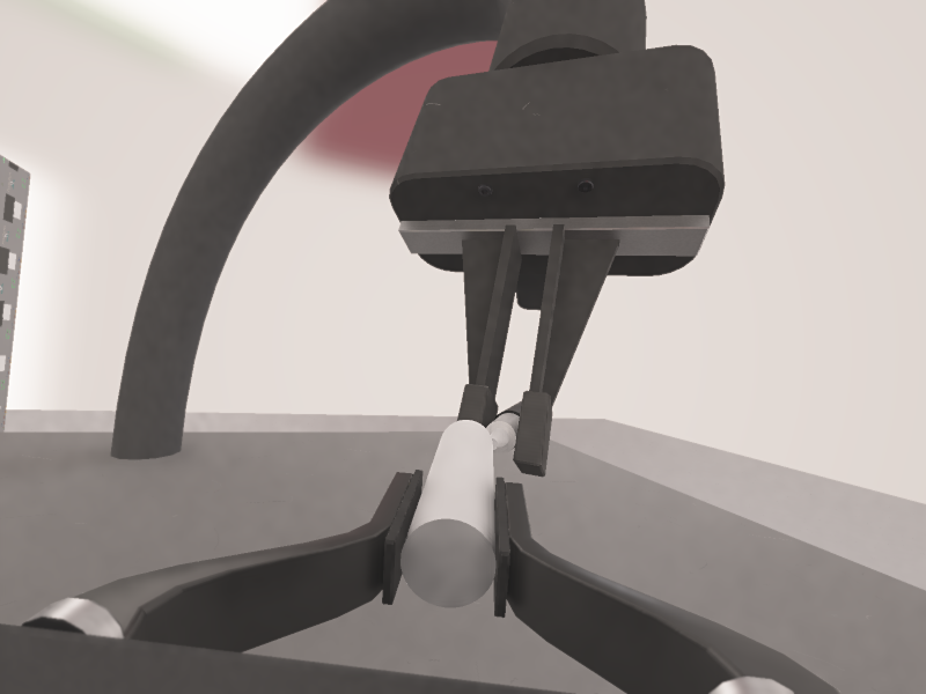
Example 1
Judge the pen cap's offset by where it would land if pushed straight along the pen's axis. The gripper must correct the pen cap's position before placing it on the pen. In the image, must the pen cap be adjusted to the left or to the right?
To the right

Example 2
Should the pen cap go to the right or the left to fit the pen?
It should go to the right.

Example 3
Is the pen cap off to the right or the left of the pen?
It's off to the left.

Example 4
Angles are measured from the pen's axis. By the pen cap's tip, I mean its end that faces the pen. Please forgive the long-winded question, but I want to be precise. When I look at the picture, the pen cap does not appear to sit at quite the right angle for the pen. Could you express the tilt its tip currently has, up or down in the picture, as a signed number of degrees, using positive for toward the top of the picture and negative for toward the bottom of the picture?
+9.1°

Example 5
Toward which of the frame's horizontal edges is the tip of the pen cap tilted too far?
Toward the top edge

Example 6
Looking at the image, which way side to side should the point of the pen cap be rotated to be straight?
Right
